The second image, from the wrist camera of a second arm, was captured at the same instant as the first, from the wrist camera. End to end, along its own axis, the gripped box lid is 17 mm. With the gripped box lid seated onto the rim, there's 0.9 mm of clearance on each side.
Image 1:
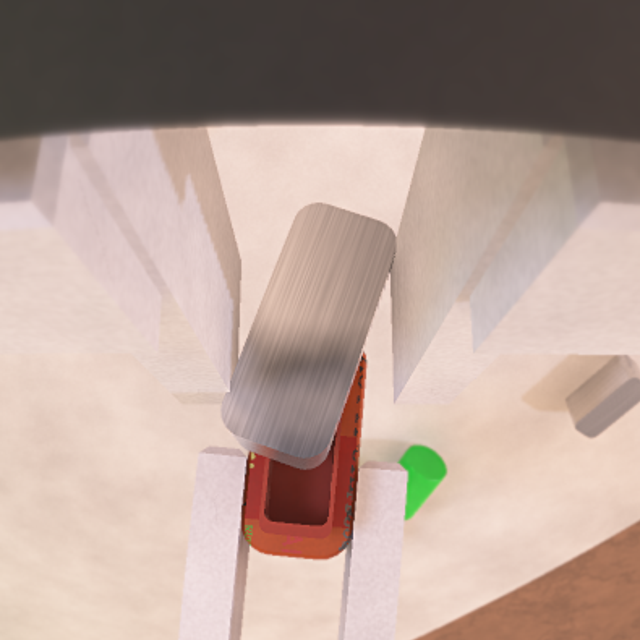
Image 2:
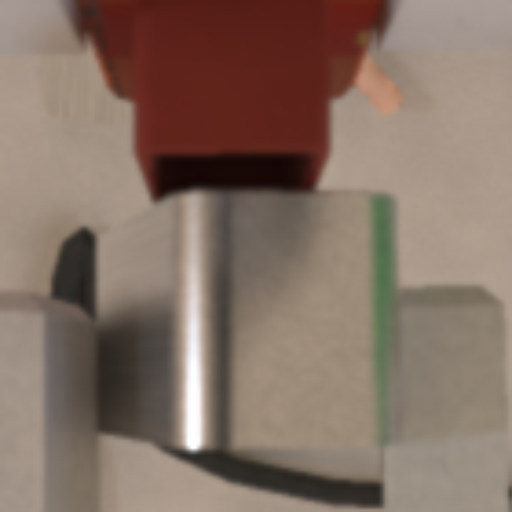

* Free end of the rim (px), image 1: (304, 434)
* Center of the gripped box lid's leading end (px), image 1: (311, 353)
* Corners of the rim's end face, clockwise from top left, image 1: (278, 333), (348, 339), (330, 539), (257, 532)
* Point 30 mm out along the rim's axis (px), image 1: (299, 401)
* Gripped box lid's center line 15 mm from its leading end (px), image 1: (311, 326)
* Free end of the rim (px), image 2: (232, 185)
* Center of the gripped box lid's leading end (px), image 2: (231, 217)
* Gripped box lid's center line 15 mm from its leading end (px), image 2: (232, 415)
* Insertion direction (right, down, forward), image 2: [-0.01, -0.96, 0.27]
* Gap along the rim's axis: 0.6 mm
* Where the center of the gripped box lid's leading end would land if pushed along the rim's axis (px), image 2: (231, 209)
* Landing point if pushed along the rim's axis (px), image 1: (311, 354)
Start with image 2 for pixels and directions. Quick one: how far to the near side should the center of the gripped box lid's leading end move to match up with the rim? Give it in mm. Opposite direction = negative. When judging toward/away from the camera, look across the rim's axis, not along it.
13.3
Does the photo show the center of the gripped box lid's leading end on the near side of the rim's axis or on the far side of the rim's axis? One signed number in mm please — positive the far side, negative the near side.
13.3
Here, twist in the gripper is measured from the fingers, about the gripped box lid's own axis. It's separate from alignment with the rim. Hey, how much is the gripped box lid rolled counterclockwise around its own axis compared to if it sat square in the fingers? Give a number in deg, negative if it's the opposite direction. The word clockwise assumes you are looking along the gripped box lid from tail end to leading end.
-19
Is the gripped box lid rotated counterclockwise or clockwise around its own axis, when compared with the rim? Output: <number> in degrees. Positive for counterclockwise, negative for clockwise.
-14
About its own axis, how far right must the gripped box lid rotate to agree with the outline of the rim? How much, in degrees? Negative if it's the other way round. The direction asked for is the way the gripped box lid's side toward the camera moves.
-14
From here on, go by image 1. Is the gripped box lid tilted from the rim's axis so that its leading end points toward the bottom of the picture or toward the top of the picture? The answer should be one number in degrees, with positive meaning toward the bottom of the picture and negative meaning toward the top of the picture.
1
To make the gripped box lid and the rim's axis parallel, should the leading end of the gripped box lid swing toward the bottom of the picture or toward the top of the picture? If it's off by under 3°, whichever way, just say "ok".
ok
